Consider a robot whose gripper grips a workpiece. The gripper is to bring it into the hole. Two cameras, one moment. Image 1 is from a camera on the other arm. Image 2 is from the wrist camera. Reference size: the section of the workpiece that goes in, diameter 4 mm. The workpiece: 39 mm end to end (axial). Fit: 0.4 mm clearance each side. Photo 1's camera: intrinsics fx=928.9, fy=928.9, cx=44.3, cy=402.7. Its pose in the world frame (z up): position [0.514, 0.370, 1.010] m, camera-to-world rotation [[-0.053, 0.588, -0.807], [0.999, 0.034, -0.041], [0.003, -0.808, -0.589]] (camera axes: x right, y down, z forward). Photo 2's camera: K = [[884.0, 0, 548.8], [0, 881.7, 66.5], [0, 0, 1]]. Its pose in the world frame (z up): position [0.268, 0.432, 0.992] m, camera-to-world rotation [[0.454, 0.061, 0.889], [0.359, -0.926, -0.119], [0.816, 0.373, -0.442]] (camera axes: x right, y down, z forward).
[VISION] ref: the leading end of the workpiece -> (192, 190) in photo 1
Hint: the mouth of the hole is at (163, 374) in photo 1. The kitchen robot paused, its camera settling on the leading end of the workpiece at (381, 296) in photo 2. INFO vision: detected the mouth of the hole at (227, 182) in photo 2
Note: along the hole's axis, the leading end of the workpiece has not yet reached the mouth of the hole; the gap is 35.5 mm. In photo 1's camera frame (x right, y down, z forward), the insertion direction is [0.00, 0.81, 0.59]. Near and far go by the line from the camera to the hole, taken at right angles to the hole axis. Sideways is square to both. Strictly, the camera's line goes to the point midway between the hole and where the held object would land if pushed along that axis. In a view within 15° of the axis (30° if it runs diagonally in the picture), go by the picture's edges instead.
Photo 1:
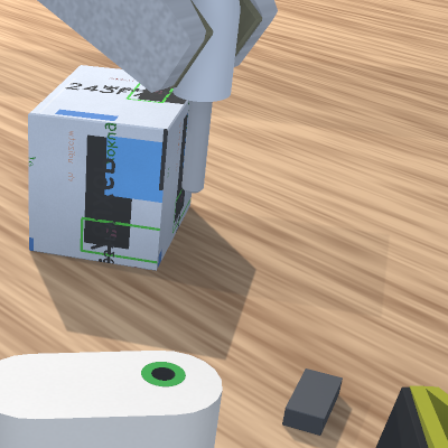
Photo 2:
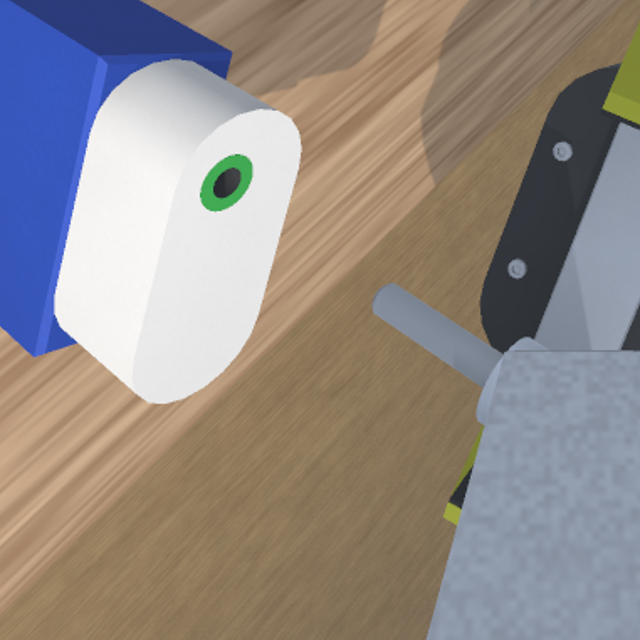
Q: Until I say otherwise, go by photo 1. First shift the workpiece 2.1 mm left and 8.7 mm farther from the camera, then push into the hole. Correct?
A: No. That move goes the wrong way. Move the workpiece 2.1 mm left and 8.7 mm closer to the camera. Then push it straight in.
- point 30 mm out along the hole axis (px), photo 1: (176, 236)
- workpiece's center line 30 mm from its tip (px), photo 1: (208, 19)
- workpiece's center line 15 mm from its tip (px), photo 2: (483, 364)
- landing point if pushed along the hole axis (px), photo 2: (185, 165)
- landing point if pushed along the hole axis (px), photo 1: (175, 351)
